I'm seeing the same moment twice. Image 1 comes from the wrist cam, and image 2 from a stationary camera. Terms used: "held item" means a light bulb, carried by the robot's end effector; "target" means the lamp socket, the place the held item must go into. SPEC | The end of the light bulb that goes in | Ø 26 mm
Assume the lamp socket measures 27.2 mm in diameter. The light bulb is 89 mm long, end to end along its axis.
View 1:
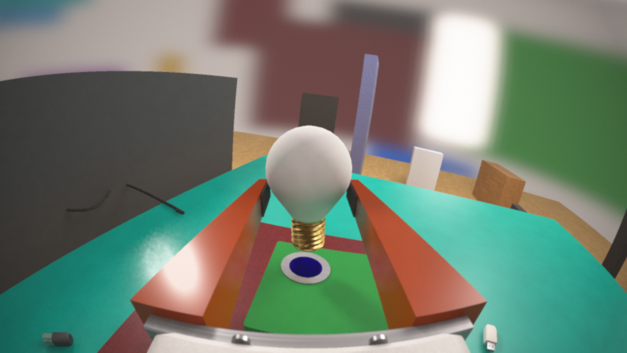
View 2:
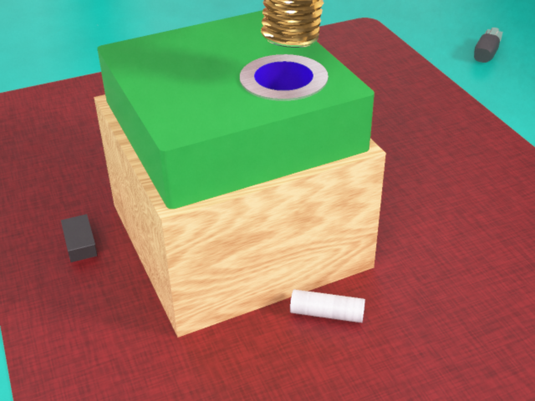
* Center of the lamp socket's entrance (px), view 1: (305, 266)
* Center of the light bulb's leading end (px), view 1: (308, 243)
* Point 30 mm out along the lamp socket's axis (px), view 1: (310, 236)
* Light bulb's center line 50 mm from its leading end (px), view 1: (308, 182)
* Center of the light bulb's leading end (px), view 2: (289, 36)
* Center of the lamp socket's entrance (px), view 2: (283, 75)
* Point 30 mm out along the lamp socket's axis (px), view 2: (283, 14)
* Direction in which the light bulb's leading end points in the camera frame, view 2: [-0.07, 0.81, 0.57]
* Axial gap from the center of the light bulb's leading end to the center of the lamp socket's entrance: 21 mm
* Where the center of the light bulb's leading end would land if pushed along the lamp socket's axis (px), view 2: (289, 78)
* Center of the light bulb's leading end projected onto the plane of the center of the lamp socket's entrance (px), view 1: (305, 263)
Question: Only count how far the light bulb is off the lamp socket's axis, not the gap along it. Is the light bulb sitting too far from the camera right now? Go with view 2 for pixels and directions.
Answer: No
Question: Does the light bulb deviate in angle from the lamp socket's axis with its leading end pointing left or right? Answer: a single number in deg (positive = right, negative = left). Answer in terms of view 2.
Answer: -5
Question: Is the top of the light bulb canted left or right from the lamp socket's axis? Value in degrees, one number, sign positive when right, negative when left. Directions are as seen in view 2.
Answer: 5
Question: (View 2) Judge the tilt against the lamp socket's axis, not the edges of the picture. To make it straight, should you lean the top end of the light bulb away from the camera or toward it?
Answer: toward
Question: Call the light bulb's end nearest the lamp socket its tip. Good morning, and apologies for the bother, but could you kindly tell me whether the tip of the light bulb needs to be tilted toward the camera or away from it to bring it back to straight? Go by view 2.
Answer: Away
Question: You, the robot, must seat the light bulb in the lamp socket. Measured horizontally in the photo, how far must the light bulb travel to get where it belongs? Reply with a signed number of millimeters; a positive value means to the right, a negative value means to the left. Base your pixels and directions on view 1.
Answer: +1 mm
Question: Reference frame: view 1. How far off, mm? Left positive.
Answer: 1 mm
